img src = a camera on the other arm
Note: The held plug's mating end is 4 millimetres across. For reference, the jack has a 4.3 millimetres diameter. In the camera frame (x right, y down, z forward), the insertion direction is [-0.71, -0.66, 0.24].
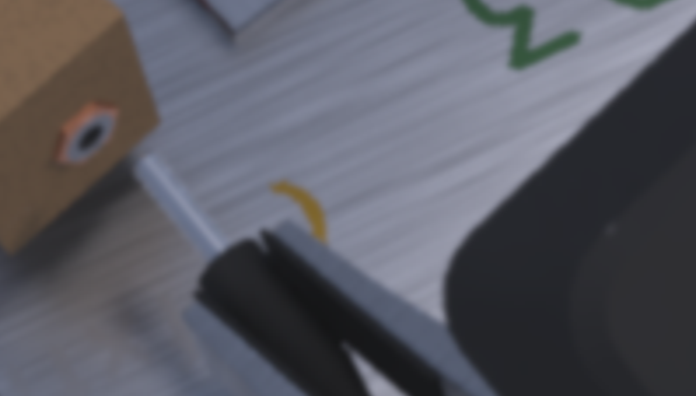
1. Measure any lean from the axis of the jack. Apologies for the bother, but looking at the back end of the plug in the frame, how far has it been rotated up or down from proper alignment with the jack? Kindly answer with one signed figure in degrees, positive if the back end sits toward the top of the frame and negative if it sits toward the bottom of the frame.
-6°
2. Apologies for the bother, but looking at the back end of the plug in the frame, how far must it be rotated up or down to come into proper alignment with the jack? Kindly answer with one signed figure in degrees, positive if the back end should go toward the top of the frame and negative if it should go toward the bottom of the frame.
+6°
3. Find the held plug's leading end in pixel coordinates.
(142, 160)
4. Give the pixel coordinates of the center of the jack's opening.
(90, 137)
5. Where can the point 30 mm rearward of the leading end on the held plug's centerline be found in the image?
(286, 333)
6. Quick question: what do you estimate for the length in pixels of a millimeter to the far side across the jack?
3.4
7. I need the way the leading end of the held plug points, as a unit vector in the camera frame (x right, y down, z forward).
[-0.63, -0.74, 0.24]
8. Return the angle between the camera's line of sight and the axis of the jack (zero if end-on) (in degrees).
65°
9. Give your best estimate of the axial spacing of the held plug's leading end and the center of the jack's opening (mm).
8.6 mm
